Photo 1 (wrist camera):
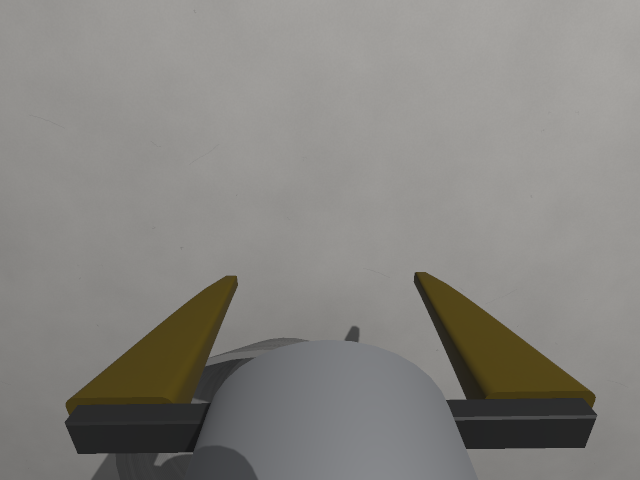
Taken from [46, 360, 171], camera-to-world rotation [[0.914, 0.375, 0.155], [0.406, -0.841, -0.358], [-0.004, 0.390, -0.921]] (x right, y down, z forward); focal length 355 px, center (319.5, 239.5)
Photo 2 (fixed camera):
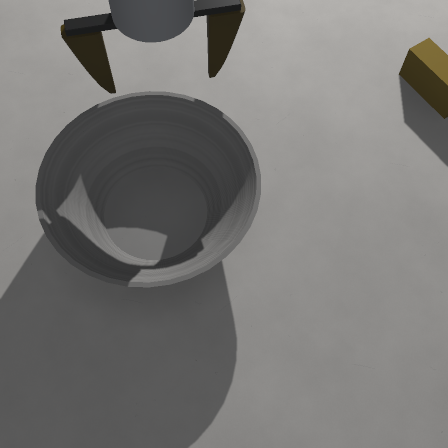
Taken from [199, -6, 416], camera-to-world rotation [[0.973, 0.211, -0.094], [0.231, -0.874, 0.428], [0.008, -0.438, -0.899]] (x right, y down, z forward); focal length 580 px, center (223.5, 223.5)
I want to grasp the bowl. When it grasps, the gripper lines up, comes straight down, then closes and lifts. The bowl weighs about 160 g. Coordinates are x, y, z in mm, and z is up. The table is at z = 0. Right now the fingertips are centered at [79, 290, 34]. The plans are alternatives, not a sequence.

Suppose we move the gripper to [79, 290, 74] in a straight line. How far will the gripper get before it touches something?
All the way

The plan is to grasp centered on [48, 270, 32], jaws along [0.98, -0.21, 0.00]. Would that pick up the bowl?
No.

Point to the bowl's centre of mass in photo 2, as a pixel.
[153, 201]

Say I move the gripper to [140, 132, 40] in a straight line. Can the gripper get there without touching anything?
No
